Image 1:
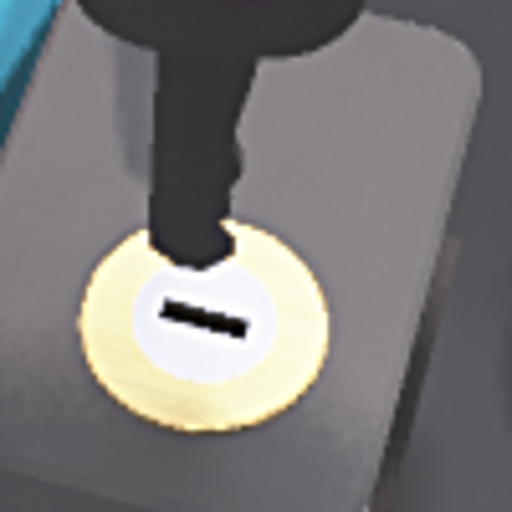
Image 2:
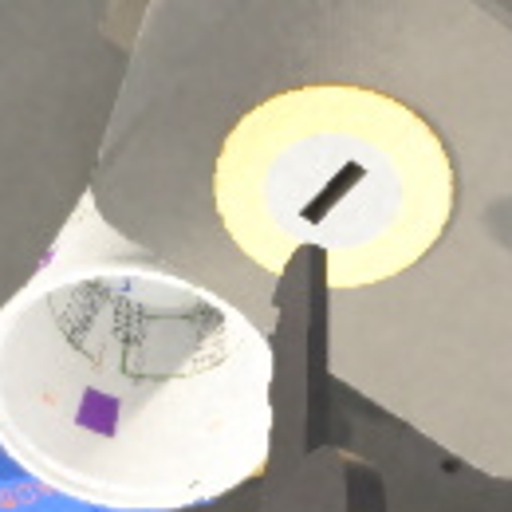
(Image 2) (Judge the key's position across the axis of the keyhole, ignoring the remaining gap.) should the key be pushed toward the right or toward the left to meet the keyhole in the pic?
toward the right
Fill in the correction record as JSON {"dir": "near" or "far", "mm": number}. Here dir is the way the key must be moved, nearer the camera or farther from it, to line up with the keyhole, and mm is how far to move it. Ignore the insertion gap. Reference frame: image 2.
{"dir": "far", "mm": 3}
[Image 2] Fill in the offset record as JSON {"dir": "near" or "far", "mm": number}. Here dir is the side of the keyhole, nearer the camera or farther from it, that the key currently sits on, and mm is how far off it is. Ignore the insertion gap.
{"dir": "near", "mm": 3}
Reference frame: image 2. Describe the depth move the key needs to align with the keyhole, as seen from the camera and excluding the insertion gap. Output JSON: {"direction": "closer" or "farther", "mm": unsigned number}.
{"direction": "farther", "mm": 3}
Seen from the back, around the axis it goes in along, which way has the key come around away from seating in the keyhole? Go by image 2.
Counterclockwise
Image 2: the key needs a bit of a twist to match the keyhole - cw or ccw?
cw
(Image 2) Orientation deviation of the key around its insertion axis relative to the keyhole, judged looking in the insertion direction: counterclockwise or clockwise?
counterclockwise
